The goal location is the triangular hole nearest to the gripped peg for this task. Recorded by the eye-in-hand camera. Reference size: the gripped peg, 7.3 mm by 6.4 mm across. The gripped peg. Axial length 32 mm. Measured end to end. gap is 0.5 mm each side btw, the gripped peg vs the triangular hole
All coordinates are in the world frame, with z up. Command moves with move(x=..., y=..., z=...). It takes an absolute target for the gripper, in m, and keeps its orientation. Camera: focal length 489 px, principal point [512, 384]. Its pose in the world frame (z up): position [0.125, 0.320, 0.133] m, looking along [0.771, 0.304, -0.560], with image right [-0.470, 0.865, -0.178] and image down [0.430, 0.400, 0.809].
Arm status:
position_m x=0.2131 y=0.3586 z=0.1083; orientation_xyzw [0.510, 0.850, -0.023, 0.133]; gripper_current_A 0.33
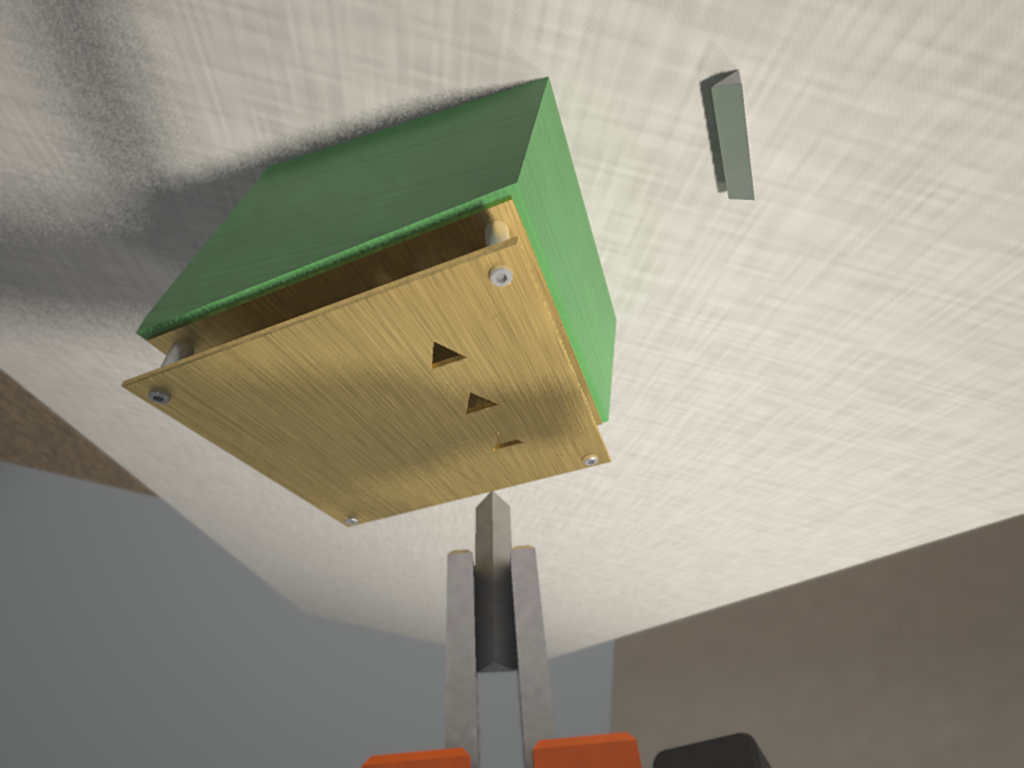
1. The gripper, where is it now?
x=0.2131 y=0.3586 z=0.1083
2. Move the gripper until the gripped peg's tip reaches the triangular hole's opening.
move(x=0.2235, y=0.3536, z=0.0815)
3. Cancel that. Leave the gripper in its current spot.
move(x=0.2131, y=0.3586, z=0.1083)
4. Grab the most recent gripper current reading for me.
0.33 A
